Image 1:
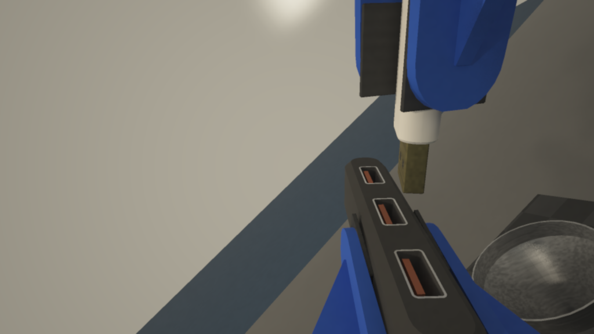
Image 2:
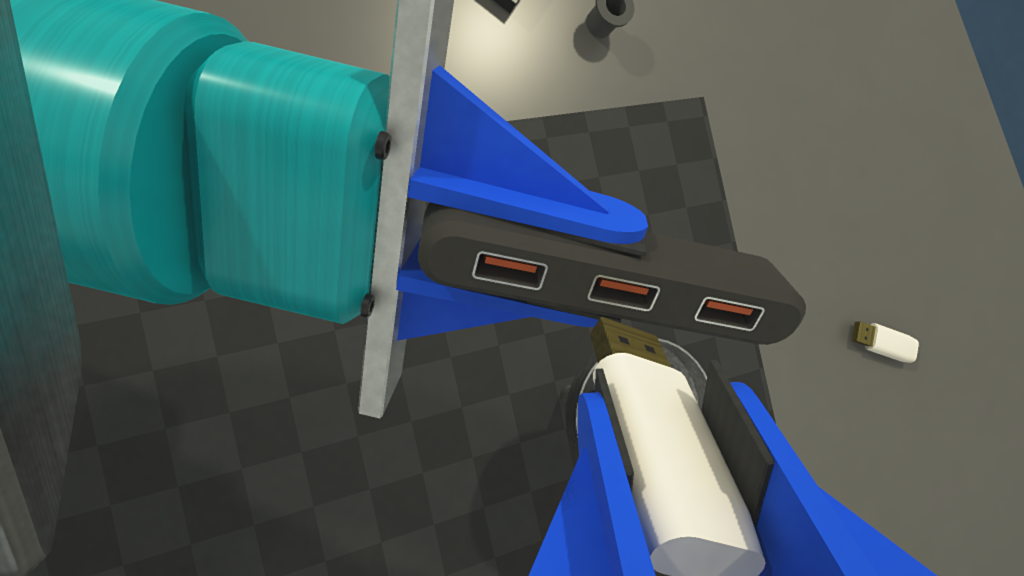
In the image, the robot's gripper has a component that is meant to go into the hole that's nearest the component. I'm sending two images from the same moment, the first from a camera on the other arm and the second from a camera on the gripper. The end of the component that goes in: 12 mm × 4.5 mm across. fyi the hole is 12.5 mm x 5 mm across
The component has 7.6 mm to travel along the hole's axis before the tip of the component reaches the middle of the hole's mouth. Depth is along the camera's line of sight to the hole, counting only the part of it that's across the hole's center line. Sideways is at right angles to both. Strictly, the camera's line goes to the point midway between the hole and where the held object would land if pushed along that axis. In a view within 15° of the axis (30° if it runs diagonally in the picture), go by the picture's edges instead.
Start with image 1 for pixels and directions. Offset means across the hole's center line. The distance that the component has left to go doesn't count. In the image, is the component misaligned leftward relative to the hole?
No

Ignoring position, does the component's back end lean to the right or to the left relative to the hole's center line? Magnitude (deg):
0°

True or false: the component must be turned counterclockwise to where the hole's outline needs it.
True

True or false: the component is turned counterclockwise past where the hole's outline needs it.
False

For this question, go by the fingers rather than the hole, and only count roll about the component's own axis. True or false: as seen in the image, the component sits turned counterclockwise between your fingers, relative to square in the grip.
False
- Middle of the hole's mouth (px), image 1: [388, 210]
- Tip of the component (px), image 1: [409, 182]
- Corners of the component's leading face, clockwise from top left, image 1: [397, 172], [416, 173], [424, 194], [402, 193]
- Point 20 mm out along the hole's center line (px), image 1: [394, 132]
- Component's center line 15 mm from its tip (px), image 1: [415, 120]
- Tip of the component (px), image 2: [623, 334]
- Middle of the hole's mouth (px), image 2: [623, 293]
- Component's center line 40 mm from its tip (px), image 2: [694, 525]
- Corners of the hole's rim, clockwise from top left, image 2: [597, 276], [658, 288], [649, 309], [588, 298]
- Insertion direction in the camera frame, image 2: [-0.06, -0.53, 0.85]
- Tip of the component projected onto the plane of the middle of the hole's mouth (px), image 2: [614, 311]
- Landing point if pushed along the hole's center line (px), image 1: [407, 211]
